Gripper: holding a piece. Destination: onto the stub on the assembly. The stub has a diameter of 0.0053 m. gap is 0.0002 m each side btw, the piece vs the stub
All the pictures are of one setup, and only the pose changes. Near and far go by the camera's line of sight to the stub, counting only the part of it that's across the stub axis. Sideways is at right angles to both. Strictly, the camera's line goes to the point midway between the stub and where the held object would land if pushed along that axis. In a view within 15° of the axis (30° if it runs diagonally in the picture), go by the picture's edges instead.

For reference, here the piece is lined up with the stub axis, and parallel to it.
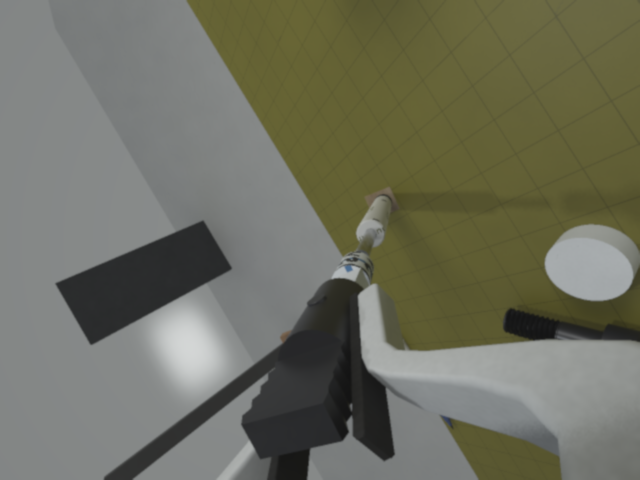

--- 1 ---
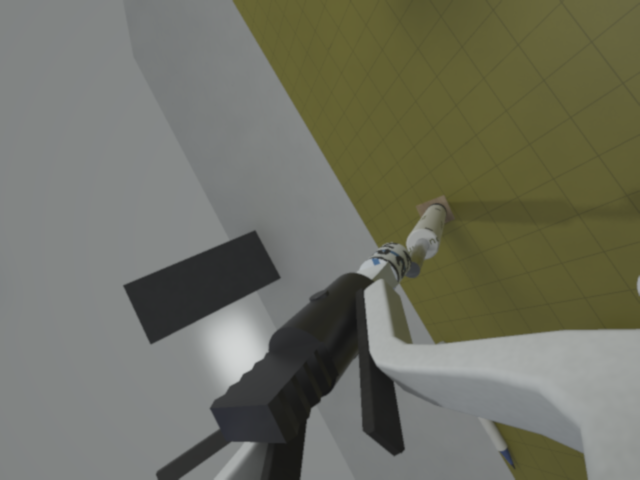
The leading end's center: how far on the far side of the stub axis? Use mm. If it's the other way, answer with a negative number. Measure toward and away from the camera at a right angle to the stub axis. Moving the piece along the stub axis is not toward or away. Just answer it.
-1.5
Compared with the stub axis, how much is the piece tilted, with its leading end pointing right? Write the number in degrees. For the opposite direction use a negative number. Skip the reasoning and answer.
4
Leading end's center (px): [394, 259]
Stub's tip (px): [411, 269]
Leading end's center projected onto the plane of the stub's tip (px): [396, 256]

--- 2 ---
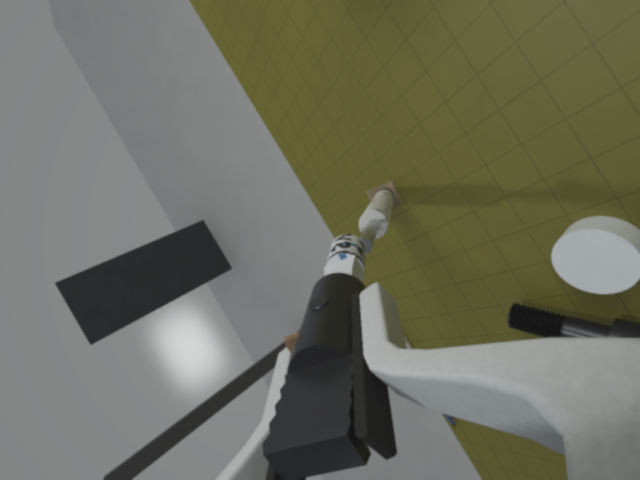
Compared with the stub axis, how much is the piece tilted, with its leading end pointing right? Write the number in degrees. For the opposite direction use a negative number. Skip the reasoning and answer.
-8
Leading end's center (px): [348, 249]
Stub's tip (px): [364, 246]
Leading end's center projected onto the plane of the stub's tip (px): [352, 242]

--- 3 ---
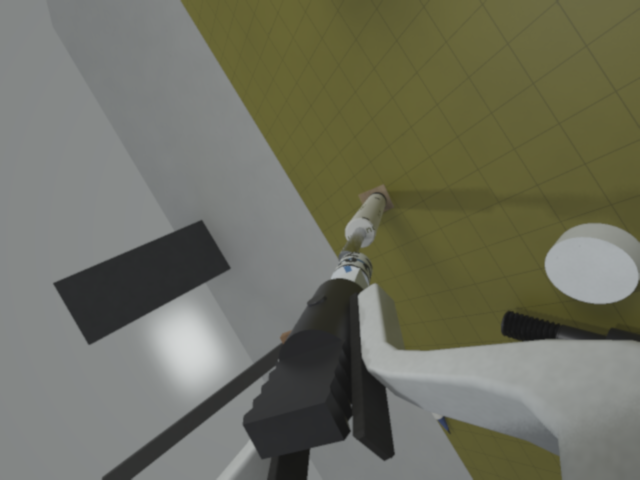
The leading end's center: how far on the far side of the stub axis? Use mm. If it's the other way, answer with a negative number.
1.0
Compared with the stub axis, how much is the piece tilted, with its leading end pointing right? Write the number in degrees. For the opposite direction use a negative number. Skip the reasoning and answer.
0
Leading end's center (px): [355, 268]
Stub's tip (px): [346, 258]
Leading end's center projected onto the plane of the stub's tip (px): [356, 266]

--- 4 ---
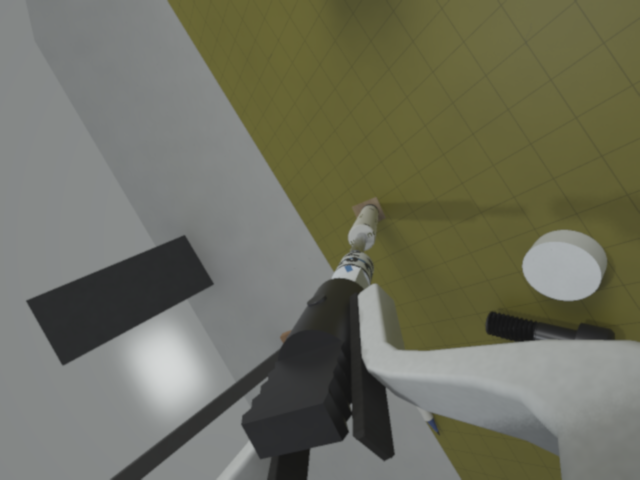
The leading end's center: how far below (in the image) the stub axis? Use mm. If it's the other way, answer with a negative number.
-1.1
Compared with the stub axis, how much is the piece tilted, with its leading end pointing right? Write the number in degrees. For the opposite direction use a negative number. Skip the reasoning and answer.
3
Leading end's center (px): [357, 267]
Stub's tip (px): [355, 256]
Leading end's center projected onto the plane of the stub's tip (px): [360, 254]

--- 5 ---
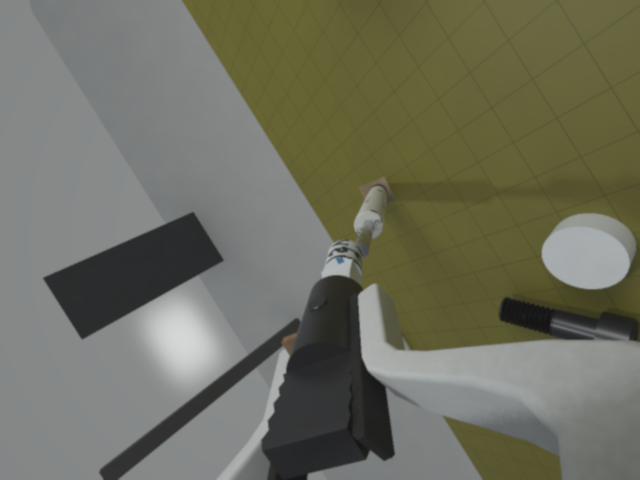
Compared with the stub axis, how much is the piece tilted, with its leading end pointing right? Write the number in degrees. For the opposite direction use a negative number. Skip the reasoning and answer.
-5
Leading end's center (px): [345, 255]
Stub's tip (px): [361, 250]
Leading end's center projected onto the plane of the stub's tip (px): [348, 246]

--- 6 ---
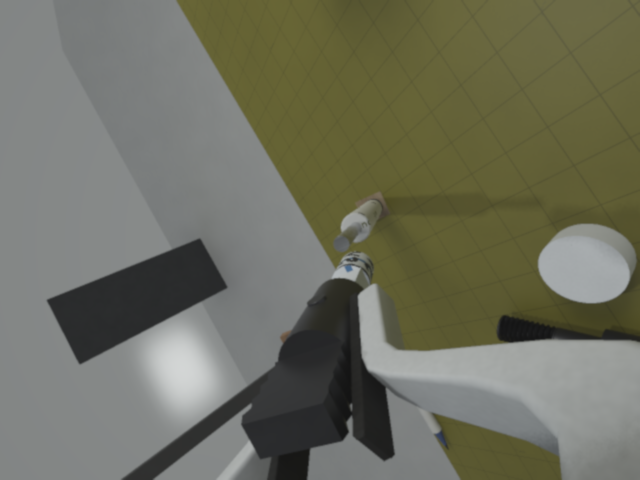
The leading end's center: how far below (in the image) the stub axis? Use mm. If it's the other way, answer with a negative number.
6.6
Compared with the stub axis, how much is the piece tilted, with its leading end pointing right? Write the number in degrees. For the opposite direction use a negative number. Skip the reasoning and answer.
0
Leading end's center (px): [357, 267]
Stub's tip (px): [341, 244]
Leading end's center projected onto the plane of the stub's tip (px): [358, 264]

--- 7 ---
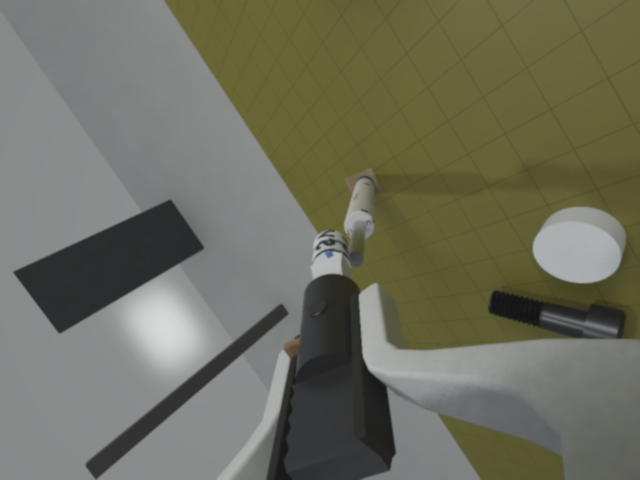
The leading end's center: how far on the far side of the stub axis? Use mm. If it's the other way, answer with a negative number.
-3.0
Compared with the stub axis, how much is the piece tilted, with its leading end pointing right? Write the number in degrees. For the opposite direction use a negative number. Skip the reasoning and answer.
-9
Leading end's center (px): [330, 245]
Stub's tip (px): [355, 259]
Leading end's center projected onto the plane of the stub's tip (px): [331, 244]
